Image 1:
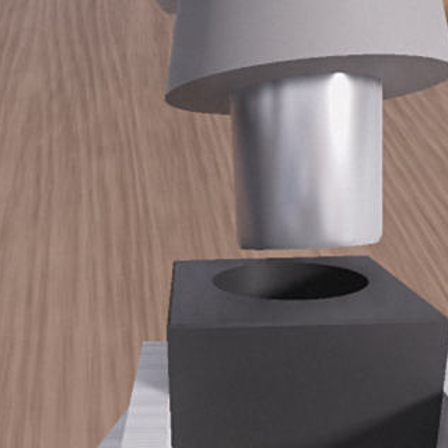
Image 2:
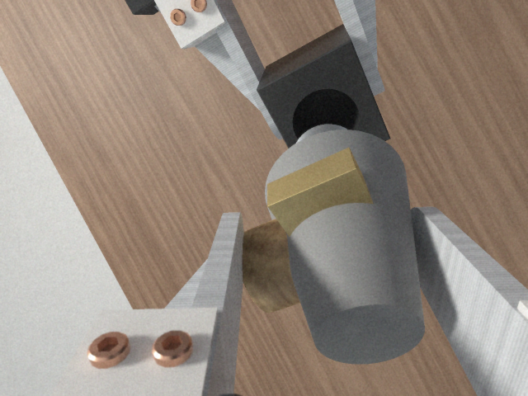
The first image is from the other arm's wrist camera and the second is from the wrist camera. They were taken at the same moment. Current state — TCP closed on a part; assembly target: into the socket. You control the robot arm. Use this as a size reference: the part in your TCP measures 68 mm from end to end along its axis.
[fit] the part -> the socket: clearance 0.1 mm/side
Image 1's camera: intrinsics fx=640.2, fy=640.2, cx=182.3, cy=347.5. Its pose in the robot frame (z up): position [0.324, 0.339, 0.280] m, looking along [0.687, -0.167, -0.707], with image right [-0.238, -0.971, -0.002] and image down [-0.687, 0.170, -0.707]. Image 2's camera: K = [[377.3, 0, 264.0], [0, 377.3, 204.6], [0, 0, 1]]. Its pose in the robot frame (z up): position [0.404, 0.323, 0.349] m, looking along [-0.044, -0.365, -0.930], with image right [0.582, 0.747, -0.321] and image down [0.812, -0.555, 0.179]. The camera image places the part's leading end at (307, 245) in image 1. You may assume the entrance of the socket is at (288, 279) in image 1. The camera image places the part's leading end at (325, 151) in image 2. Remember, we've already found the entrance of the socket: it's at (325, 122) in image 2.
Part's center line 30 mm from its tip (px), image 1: (302, 30)
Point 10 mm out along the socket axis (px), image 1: (291, 206)
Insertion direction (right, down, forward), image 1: [0.03, 0.94, 0.34]
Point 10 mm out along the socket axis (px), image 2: (326, 134)
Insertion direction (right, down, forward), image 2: [0.10, -0.54, 0.83]
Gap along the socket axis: 3.1 mm
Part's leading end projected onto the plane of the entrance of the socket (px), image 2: (324, 147)
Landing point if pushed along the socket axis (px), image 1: (307, 265)
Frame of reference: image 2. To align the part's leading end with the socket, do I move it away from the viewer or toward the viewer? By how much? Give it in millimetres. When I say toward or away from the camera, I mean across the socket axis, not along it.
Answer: Toward, 9.0 mm
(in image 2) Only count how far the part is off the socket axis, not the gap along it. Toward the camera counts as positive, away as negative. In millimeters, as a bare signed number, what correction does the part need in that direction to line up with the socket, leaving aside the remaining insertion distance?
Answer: 9.0
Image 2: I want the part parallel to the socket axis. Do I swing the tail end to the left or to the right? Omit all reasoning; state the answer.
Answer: Left
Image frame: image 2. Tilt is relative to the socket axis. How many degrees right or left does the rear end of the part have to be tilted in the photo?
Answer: 5° left.
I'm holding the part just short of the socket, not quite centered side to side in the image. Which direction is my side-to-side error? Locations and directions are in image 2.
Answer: Leftward.
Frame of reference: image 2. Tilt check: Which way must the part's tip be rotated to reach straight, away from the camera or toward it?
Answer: The tip must be rotated 8° away from the camera.
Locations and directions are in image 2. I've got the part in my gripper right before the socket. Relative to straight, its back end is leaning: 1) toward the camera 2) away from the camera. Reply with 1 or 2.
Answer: 2
